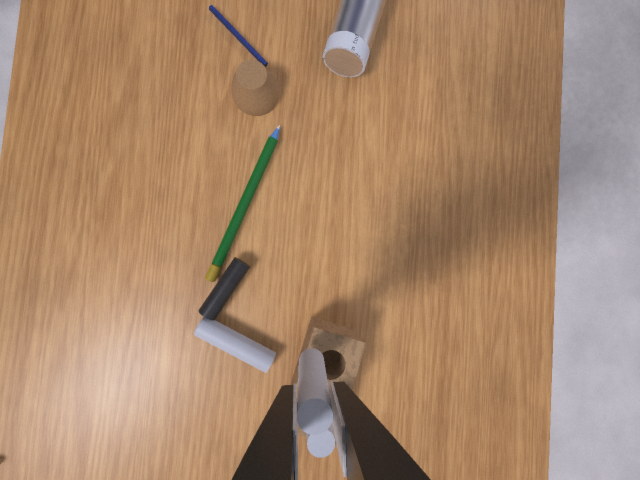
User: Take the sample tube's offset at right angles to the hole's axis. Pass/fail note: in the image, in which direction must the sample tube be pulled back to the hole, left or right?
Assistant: Right
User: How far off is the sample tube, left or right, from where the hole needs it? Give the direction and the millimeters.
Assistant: 11.4 mm left
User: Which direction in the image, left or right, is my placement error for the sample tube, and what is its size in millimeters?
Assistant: Left, 11.4 mm
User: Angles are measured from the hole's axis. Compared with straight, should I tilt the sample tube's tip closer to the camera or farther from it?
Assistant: Farther from the camera.
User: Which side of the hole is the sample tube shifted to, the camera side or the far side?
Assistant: The camera side, 10.7 mm.
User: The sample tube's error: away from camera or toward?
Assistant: Toward the camera.
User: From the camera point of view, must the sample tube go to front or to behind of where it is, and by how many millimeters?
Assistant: To behind, 10.7 mm
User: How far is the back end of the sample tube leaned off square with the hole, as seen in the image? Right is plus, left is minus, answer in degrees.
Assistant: -2°
